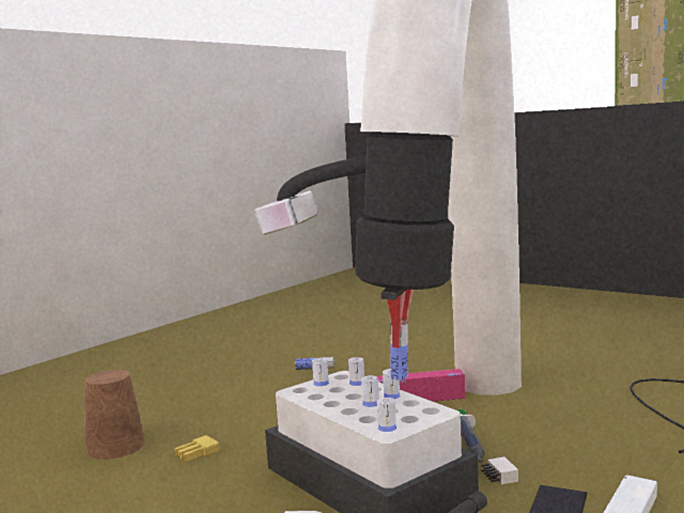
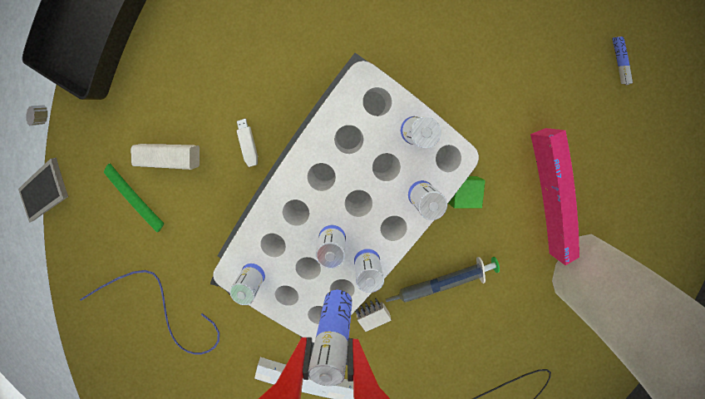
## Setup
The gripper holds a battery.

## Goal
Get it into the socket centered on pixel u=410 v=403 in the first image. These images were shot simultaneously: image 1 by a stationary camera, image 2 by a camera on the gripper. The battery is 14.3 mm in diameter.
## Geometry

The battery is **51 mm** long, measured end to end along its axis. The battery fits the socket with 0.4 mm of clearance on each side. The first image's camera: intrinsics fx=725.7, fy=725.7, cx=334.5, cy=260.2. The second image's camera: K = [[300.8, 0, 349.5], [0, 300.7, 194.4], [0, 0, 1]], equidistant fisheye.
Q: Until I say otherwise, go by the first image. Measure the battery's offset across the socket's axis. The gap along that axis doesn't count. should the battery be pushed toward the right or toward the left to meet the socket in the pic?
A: toward the right
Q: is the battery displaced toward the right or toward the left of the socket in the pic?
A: toward the left
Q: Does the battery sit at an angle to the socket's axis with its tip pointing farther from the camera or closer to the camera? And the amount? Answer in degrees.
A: Farther, 5.2 degrees
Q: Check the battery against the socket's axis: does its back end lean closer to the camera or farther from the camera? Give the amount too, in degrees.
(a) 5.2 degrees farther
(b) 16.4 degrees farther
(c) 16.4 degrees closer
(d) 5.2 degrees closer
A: d
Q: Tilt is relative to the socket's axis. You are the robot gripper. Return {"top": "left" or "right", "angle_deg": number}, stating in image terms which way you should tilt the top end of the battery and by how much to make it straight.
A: {"top": "left", "angle_deg": 2.7}
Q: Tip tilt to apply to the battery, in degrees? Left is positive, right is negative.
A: -2.7°
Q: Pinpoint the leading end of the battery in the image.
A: (399, 376)
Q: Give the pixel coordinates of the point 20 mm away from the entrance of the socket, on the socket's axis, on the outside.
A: (409, 381)
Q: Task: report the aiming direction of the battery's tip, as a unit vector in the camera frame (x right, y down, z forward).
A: [0.02, 0.96, 0.27]
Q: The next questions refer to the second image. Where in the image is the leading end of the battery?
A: (338, 300)
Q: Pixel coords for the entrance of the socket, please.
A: (342, 289)
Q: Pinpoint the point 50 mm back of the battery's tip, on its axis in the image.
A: (325, 376)
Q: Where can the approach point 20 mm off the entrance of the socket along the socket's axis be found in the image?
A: (341, 309)
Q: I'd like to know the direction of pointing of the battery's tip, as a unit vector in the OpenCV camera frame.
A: [0.07, -0.31, 0.95]
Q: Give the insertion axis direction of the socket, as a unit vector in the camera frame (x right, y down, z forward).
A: [-0.01, -0.24, 0.97]
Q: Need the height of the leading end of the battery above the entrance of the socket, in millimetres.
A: 24.5 mm
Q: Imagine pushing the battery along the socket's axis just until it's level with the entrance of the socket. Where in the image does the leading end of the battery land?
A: (339, 277)
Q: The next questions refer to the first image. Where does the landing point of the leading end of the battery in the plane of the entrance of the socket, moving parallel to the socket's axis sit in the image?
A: (400, 403)
